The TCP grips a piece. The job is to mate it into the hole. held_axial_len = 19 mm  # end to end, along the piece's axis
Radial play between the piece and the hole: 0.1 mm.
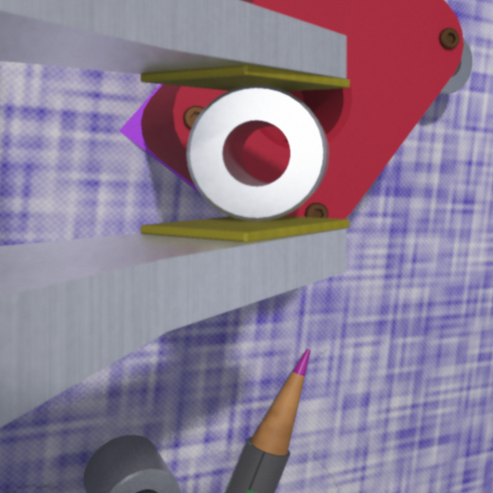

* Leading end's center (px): [271, 154]
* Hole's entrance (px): [301, 96]
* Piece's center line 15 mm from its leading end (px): [260, 153]
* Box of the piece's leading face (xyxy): [212, 97, 329, 211]
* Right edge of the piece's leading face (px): [329, 154]
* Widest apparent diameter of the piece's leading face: 117 px
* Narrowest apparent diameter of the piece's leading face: 113 px
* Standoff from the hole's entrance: 23 mm
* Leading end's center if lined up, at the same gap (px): [344, 86]
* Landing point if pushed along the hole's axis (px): [237, 154]
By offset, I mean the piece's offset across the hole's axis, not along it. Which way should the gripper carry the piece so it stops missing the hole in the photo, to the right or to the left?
It should carry it to the right.
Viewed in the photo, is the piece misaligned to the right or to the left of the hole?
Left
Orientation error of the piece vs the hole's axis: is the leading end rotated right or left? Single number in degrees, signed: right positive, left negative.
20
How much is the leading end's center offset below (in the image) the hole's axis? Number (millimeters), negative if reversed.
11
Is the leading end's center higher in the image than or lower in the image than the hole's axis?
Lower
